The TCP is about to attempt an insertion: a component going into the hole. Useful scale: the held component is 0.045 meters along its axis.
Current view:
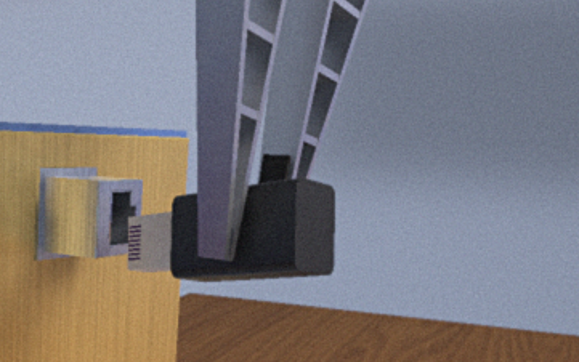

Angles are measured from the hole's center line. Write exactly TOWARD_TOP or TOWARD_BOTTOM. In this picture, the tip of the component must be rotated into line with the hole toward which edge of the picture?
TOWARD_TOP
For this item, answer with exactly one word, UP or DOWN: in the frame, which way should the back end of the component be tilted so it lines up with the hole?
DOWN
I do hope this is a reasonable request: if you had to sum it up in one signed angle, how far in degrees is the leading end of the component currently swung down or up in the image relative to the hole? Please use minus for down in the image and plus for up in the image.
-9.6°
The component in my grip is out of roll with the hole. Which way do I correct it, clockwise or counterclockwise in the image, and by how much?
Counterclockwise, by 9.9°.
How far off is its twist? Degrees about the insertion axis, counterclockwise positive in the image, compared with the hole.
-9.9
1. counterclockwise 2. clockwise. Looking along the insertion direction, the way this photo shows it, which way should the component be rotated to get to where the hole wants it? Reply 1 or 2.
1
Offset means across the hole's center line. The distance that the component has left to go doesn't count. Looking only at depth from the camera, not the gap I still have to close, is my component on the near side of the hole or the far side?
It's on the near side.
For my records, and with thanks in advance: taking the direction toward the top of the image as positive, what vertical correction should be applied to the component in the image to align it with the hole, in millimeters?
+6 mm
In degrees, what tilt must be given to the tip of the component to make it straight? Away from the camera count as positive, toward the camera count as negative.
-7.1°
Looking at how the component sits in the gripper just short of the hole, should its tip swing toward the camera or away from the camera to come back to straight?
Its tip should swing 7.1° toward the camera.
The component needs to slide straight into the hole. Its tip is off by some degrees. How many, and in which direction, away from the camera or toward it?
7.1 degrees, away from the camera.
